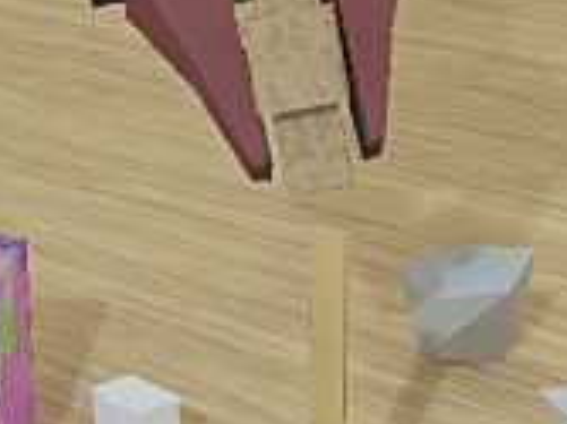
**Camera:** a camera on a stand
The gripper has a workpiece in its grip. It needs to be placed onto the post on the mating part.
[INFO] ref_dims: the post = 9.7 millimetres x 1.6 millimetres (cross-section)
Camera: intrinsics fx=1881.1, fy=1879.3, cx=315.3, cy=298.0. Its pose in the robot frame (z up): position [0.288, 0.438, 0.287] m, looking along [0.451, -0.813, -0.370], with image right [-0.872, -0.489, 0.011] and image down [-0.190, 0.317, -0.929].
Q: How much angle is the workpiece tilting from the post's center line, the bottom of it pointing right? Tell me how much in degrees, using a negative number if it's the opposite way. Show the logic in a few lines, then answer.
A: Bottom at (321,189)
30 mm back along its center line: (296,63)
If it were straight, that would be at (322,65)
The difference has a component of 26.0 px left
At about 4.32 px/mm, that's 26.0 / 4.32 = 6.0 mm
Its top leans asin(6.0 / 30) = 12° that way, so its bottom points right
So: 12
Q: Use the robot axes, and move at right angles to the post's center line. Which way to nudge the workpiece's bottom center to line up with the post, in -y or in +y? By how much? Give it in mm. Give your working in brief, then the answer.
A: Move right ≈ 2.3 mm, along [-0.88, -0.48, 0.00]
Move away from the camera ≈ -1.9 mm, along [0.48, -0.88, 0.00]
y: 2.3 × -0.48 + -1.9 × -0.88 = 0.6 mm
So: +y, 0.6 mm
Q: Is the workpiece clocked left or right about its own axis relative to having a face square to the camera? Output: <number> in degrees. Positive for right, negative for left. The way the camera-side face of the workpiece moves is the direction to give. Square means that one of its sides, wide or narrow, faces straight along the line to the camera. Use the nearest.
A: -2
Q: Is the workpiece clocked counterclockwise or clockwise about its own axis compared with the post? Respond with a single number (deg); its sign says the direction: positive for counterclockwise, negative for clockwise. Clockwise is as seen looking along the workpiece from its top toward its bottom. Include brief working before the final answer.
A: Across its bottom, its midline runs from (288,195) to (353,183)
Matched to the post, that would run from (293,193) to (349,186)
So it's rolled about 30° counterclockwise
So: 30
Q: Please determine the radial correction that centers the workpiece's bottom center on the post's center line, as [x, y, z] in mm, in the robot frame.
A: [-3.0, 0.5, 0.0]
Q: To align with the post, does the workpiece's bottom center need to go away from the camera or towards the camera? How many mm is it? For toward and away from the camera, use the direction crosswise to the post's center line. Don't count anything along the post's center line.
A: Hard to tell from this view: probably between 7.0 mm towards and 4.0 mm away. I'd look again from closer, or from another side.
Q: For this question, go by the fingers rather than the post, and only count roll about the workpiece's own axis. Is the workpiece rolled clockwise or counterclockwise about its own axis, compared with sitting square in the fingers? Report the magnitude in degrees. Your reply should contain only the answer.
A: Clockwise, 9°
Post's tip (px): (330,228)
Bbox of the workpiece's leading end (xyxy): [288, 181, 353, 197]
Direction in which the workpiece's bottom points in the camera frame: [0.19, 0.97, 0.17]
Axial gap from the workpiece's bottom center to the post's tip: 8.9 mm
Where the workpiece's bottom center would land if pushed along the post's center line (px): (320,225)
